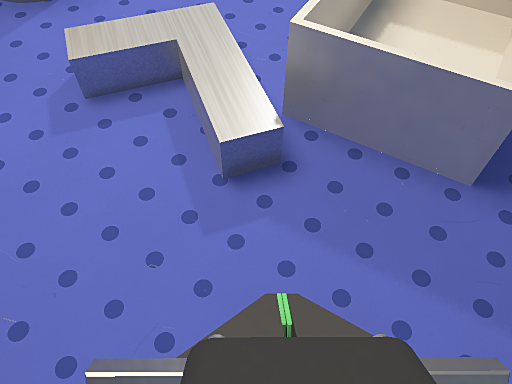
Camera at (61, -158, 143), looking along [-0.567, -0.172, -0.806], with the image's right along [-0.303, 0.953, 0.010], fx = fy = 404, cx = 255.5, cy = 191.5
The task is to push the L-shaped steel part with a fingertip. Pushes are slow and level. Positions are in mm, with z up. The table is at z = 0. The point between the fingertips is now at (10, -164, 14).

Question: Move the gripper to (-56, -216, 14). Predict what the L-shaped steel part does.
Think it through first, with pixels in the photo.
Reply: The push goes from (281, 301) to (208, 129).
In the photo, it goes mostly up.
The center of mass is at (185, 71).
The push's line passes through the center of mass.
Pushing up, through the center of mass, slides it with almost no turn.
Answer: It slides along with almost no turn.
